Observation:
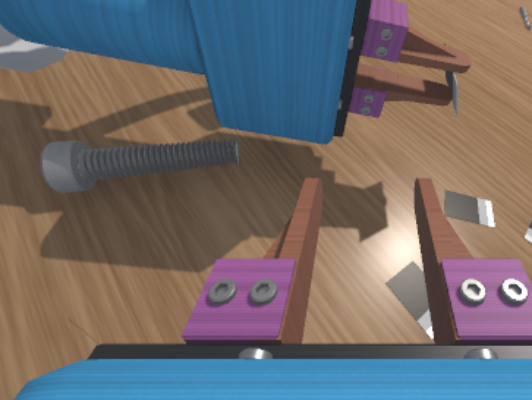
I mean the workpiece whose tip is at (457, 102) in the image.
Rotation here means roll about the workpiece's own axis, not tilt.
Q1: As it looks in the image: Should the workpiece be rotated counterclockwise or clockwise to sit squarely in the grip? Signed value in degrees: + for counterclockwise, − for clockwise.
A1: -25
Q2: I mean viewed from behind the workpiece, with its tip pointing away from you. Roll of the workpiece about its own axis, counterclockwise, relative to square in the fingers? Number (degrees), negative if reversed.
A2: -25
